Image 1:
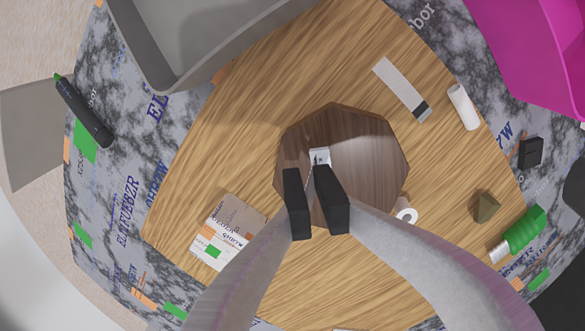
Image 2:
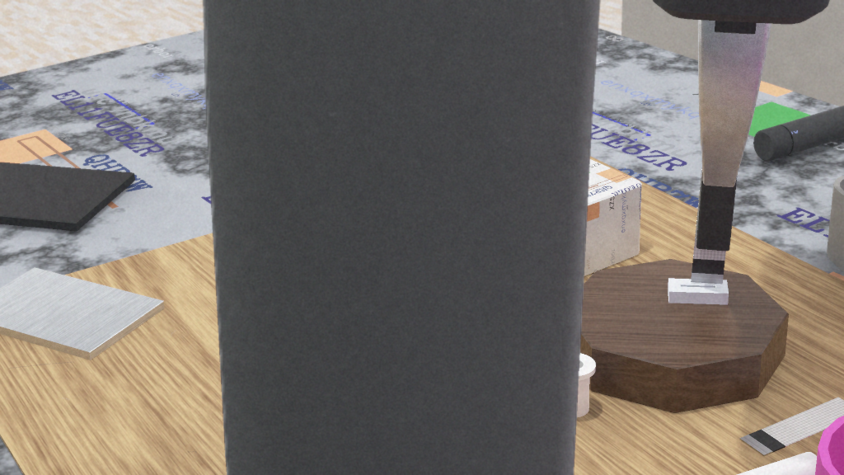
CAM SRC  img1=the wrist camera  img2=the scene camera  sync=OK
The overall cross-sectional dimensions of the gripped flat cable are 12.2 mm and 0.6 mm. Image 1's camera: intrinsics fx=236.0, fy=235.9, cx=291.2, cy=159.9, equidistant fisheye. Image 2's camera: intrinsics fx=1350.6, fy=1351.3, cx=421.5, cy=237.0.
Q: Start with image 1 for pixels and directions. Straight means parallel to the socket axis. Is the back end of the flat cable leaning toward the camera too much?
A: Yes
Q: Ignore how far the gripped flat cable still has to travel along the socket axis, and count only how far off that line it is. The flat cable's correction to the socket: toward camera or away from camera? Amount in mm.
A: Away from camera, 2.8 mm.
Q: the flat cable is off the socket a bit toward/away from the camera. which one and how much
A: toward, 2.8 mm
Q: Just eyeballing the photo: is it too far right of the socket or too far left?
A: It's too far left.
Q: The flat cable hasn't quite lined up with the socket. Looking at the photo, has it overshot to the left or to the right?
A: It has overshot to the left.
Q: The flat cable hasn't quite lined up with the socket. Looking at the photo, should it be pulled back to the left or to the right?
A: It should be pulled back to the right.
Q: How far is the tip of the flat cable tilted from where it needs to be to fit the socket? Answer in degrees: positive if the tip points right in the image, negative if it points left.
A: +3°
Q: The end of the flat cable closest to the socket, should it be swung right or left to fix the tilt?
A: It should be swung left.
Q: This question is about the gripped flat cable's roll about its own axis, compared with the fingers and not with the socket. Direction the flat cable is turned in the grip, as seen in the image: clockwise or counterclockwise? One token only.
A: counterclockwise
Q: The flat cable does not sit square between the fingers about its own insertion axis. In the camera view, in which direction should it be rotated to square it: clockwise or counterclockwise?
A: Clockwise
